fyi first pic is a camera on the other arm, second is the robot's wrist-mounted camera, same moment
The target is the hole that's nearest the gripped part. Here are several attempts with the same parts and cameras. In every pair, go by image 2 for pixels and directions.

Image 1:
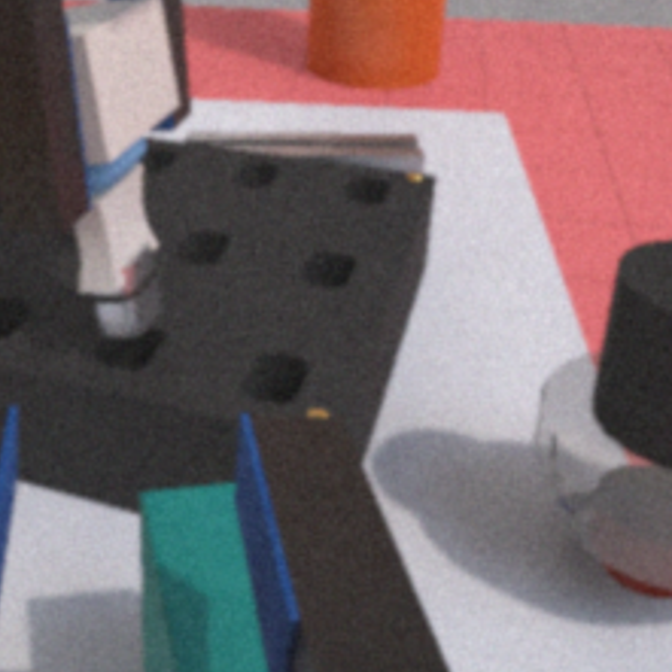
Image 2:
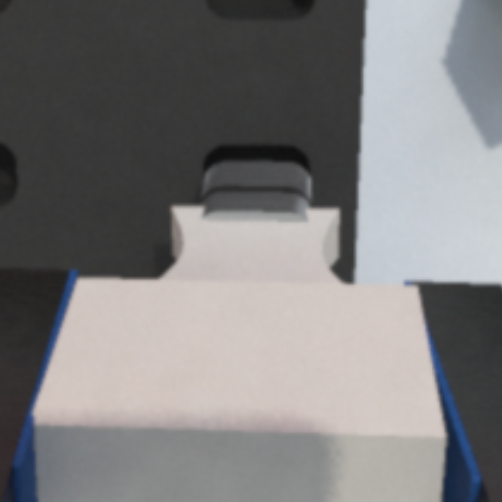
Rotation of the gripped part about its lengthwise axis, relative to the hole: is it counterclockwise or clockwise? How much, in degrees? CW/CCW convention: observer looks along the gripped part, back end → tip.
counterclockwise, 2°
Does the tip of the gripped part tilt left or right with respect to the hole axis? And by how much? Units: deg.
right, 5°
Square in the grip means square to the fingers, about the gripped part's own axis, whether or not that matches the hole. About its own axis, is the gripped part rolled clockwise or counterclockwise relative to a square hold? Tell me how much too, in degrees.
counterclockwise, 3°
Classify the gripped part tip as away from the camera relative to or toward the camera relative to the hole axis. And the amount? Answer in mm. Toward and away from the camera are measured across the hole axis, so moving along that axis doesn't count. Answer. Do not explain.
toward, 0.2 mm
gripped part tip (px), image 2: (257, 189)
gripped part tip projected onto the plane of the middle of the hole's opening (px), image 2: (256, 177)

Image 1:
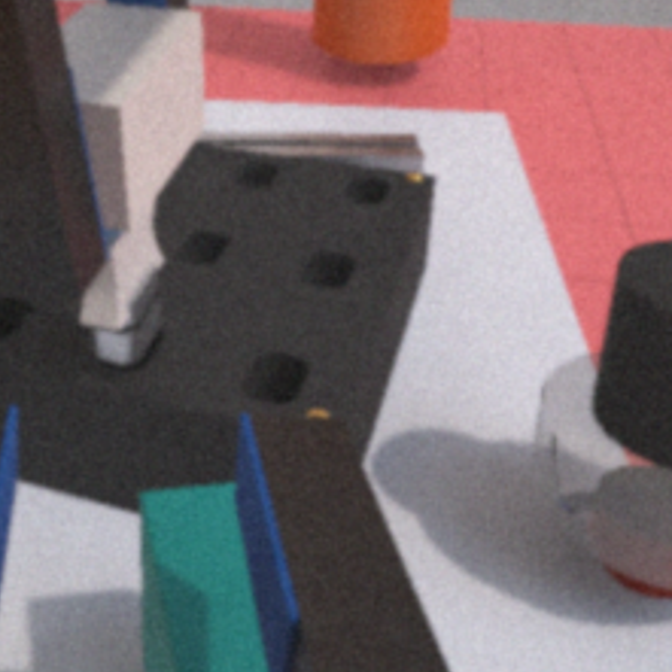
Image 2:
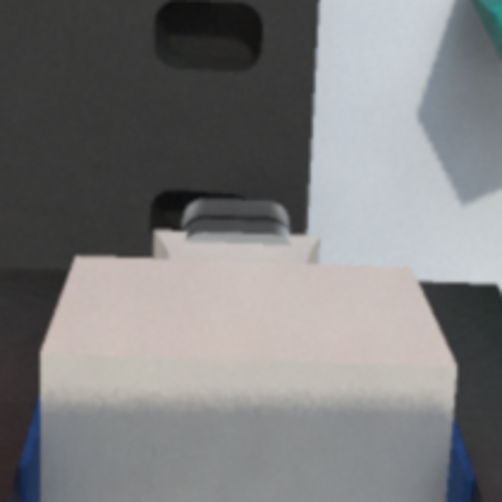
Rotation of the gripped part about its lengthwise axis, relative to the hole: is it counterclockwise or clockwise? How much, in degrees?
0°
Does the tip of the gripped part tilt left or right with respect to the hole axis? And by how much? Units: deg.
left, 7°
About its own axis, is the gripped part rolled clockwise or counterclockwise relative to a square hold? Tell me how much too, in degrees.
0°
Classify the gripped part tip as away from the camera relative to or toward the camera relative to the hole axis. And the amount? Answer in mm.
toward, 3.7 mm
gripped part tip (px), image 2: (235, 229)
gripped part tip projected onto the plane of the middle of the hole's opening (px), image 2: (239, 216)

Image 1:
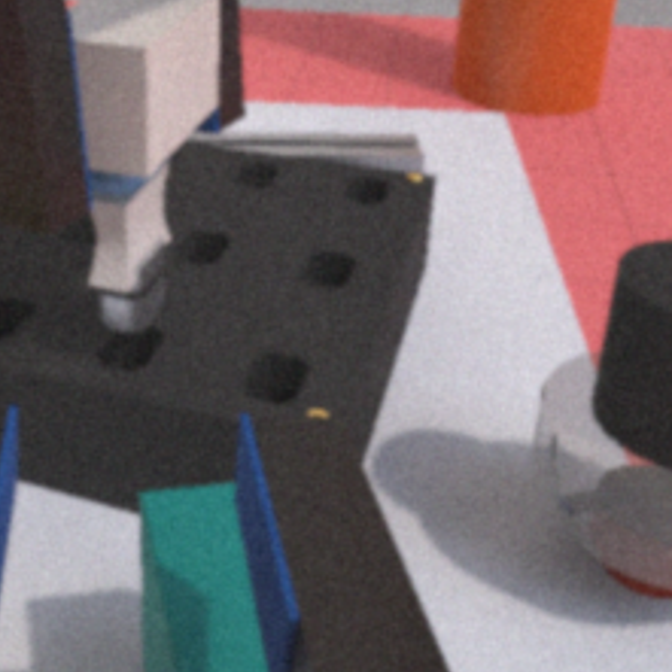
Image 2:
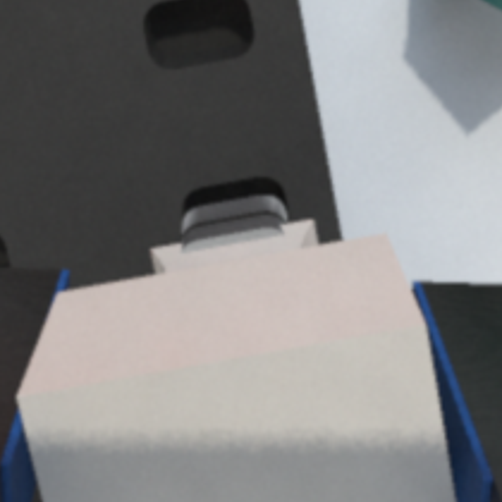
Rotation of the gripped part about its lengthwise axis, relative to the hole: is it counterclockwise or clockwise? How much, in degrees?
0°
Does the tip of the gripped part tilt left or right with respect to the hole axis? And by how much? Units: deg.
0°
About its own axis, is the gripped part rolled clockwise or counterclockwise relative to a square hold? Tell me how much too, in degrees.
counterclockwise, 13°
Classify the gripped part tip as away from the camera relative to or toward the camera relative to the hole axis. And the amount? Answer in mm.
toward, 0.3 mm
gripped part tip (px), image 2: (236, 230)
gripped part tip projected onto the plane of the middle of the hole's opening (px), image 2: (235, 212)

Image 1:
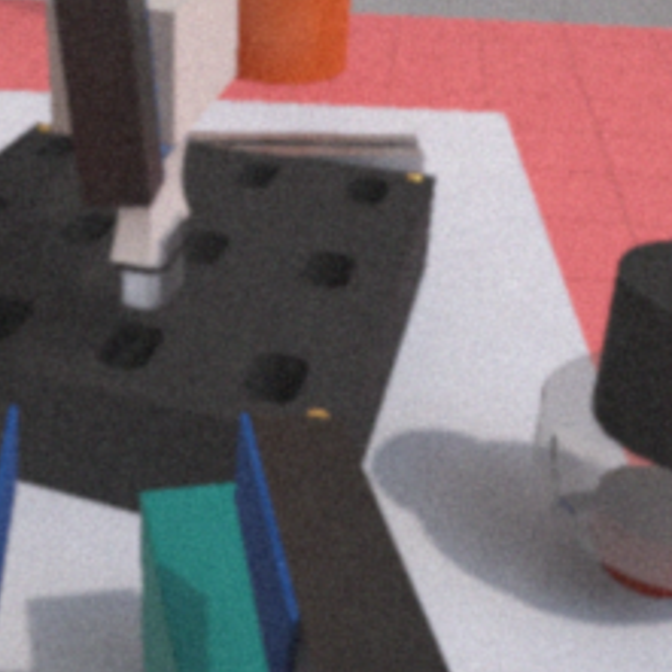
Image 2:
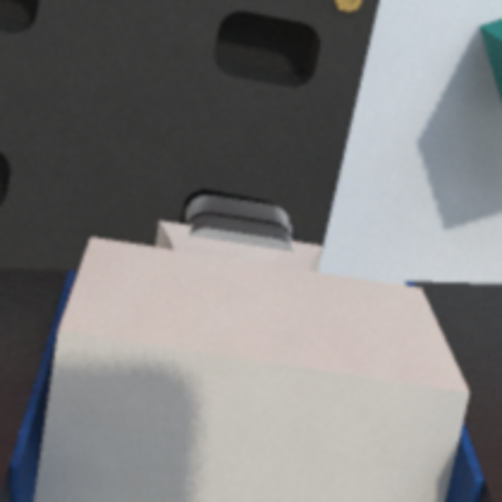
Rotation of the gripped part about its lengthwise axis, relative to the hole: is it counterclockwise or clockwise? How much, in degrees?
counterclockwise, 2°
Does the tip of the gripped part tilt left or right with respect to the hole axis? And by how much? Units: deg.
0°
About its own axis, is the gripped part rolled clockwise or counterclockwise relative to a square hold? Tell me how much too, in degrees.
clockwise, 7°
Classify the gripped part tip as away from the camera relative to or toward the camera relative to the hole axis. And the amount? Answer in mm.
toward, 4.9 mm
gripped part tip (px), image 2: (235, 229)
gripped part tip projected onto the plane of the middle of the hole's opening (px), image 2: (234, 198)

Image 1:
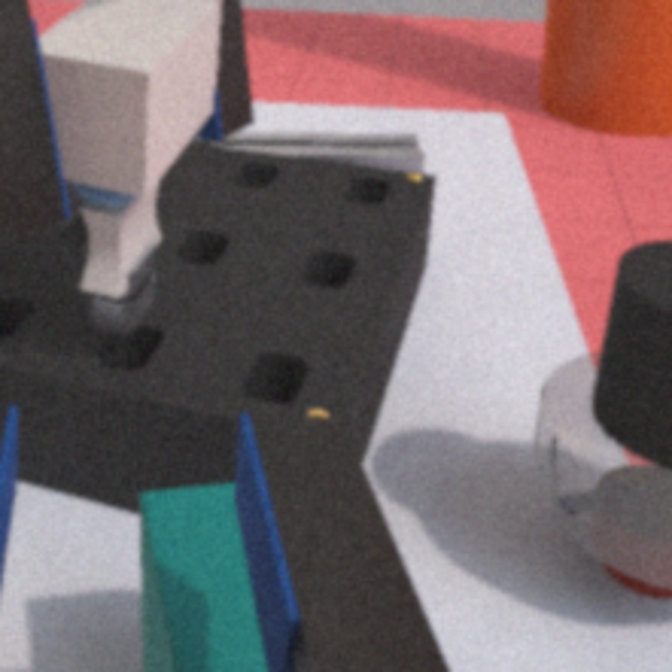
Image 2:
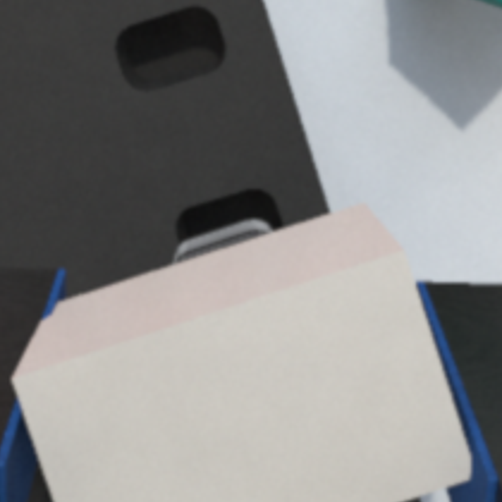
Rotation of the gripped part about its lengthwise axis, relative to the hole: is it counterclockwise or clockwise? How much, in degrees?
0°
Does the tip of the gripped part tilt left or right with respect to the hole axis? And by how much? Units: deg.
left, 2°
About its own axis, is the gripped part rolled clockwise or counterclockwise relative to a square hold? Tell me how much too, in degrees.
counterclockwise, 20°
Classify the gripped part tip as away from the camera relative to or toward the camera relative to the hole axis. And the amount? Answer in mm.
away, 2.7 mm
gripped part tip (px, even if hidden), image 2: (228, 260)
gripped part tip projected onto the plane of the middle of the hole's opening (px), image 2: (228, 244)

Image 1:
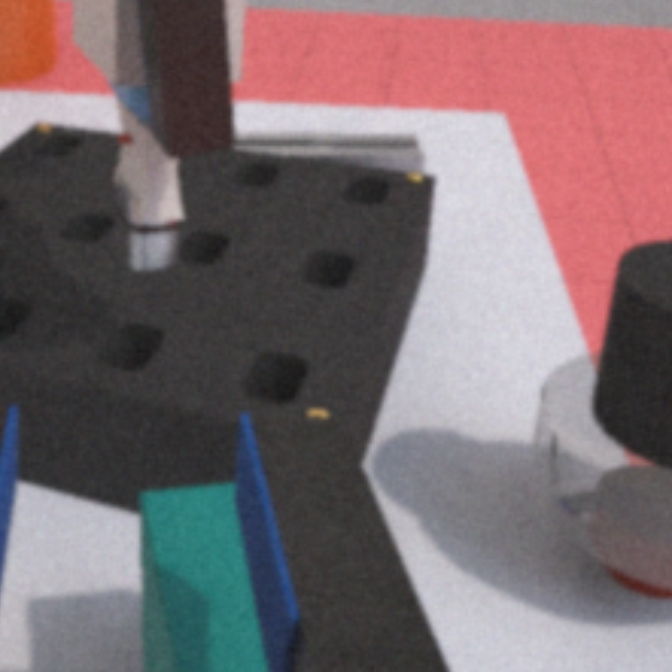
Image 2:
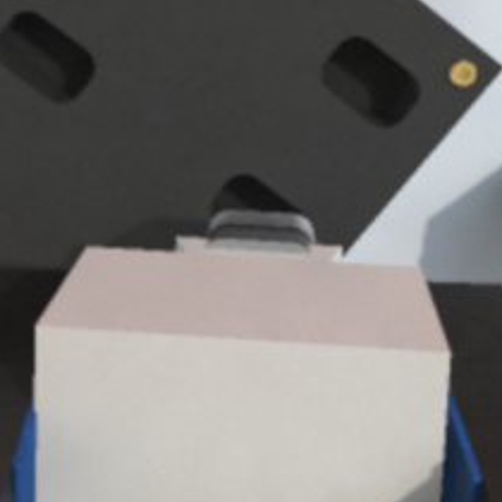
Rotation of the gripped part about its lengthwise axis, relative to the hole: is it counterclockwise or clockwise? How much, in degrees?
counterclockwise, 36°
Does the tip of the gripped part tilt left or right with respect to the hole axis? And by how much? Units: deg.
right, 4°
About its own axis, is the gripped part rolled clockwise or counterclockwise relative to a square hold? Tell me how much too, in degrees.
0°
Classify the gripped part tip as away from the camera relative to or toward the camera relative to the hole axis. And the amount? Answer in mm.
toward, 3.8 mm
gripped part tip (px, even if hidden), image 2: (260, 242)
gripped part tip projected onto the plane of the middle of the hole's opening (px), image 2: (256, 198)
